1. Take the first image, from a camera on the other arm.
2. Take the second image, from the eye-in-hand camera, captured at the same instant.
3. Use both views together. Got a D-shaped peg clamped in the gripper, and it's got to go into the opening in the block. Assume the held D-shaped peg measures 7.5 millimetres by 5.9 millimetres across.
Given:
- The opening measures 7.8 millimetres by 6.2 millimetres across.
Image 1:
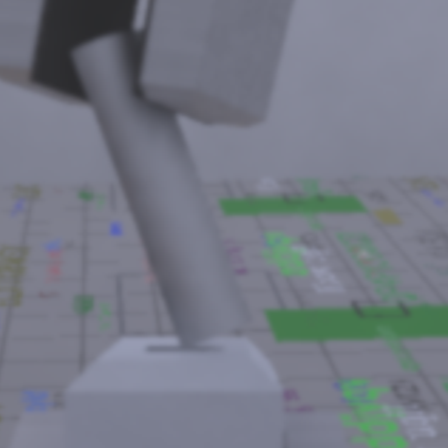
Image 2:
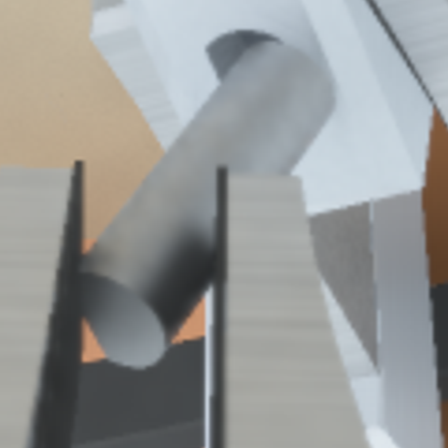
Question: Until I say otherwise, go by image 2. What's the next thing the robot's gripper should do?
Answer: Swing the D-shaped peg's tail end 16 degrees right and 13 degrees toward the camera, pivoting on its tip. Shift the D-shaped peg 2.5 mm left and 0.8 mm away from the camera. Then push it straight in.
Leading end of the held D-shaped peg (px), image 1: (207, 336)
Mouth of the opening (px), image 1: (174, 348)
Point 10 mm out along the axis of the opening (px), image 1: (175, 218)
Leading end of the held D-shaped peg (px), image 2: (286, 85)
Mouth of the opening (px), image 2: (251, 78)
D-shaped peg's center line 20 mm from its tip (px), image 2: (143, 277)
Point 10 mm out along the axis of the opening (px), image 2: (227, 158)
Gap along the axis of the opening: 0.9 mm
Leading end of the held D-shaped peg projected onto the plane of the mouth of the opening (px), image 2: (288, 78)
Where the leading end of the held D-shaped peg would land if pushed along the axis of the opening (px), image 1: (207, 349)
